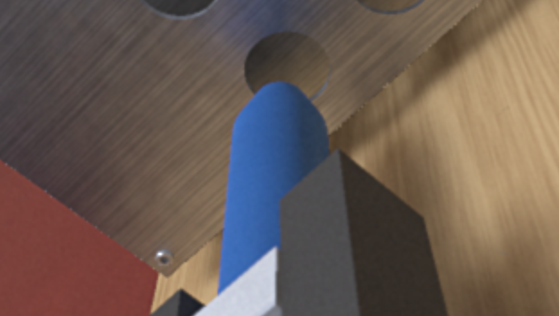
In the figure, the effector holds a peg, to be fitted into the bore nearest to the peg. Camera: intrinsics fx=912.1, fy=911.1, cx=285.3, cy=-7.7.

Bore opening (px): [287, 70]
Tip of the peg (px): [280, 105]
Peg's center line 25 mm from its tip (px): [280, 169]
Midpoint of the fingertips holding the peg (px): [272, 276]
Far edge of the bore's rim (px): [287, 107]
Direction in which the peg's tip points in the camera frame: [0.00, -0.40, 0.91]
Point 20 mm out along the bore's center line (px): [287, 114]
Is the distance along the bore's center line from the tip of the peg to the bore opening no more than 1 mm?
No
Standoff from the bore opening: 0.013 m
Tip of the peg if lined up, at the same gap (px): [287, 98]
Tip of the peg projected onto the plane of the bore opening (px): [280, 77]
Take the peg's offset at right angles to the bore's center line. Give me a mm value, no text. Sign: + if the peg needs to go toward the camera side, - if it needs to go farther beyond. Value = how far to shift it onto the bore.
2
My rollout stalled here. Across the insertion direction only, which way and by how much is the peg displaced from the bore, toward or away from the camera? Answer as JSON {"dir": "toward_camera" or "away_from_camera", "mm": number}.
{"dir": "away_from_camera", "mm": 2}
